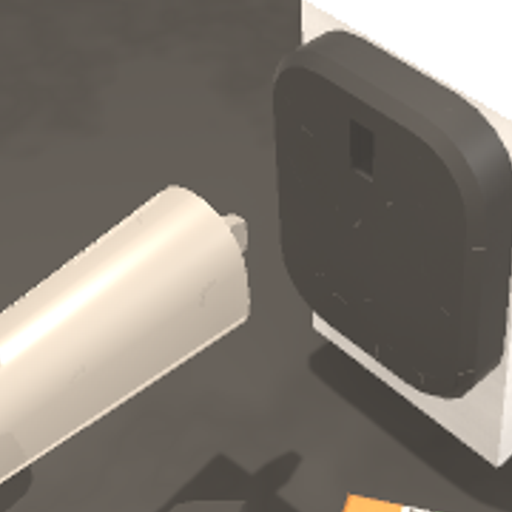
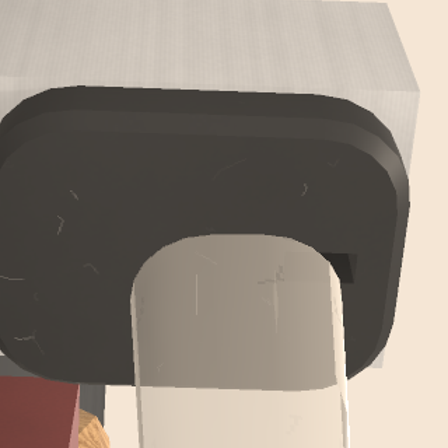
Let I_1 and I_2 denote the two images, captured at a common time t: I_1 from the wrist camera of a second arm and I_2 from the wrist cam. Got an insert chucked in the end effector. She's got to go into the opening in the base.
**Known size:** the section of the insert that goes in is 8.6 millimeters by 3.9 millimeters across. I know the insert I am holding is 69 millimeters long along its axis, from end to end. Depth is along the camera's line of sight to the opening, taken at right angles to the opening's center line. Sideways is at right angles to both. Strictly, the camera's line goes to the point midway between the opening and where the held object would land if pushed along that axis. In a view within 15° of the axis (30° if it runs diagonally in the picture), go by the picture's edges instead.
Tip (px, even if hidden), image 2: (233, 260)
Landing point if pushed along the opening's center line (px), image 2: (229, 197)
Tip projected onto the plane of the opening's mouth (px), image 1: (314, 182)
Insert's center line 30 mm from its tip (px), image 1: (67, 353)

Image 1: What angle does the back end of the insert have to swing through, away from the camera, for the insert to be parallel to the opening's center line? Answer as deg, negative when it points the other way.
2
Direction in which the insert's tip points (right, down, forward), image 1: [0.61, -0.45, 0.65]
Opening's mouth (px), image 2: (319, 267)
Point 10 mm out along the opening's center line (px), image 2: (327, 314)
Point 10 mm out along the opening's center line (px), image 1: (308, 185)

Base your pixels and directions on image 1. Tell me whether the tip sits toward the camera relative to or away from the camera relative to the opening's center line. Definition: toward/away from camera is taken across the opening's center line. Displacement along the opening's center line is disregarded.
Away

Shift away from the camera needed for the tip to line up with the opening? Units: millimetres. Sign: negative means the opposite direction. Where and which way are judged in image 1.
-15.6

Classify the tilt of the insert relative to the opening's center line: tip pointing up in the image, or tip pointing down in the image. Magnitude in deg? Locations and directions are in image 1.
Up, 2°

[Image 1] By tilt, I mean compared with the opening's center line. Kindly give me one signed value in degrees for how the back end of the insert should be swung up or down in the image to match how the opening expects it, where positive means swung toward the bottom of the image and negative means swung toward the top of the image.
-2°
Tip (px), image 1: (242, 229)
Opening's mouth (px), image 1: (361, 151)

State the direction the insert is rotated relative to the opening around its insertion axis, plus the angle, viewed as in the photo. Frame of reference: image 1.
counterclockwise, 2°

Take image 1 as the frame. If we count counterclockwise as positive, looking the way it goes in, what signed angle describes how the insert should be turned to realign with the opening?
-2°
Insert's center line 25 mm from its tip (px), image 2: (242, 417)

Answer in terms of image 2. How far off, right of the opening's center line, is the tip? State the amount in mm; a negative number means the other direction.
-10.1
